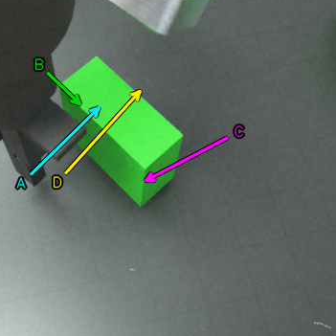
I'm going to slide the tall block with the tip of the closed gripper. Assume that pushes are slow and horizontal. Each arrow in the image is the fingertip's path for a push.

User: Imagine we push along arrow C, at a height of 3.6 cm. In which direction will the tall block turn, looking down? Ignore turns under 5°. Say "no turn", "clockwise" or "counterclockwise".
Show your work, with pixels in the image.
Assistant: The push goes from (226, 138) to (146, 180).
In the image, it goes mostly left.
The center of mass is at (119, 134).
The push's line passes below the center of mass.
Pushing left, below the center of mass, turns it clockwise.
Answer: clockwise
